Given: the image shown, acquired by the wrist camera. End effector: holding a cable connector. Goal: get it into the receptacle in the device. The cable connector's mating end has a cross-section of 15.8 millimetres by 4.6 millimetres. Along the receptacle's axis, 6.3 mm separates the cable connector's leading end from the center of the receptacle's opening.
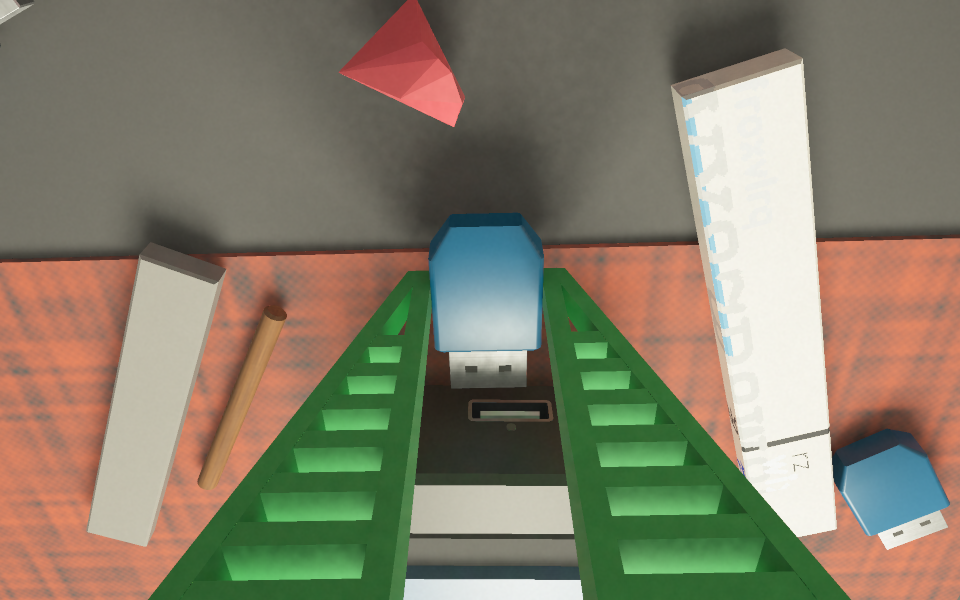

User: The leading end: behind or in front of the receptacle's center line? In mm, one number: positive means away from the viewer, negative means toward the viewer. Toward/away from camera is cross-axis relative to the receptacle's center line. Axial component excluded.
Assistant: 2

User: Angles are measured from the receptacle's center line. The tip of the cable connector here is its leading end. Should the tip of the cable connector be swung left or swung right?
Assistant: It should be swung left.

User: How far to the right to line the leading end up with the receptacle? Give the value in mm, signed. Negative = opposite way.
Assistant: 5

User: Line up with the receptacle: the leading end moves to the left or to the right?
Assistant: Right
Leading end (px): (488, 381)
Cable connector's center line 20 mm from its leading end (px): (487, 302)
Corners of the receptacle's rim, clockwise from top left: (472, 402), (547, 402), (549, 419), (471, 418)
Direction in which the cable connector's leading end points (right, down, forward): [0.02, 0.84, 0.54]
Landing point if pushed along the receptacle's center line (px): (488, 404)
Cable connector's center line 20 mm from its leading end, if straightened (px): (490, 302)
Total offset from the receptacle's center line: 5 mm
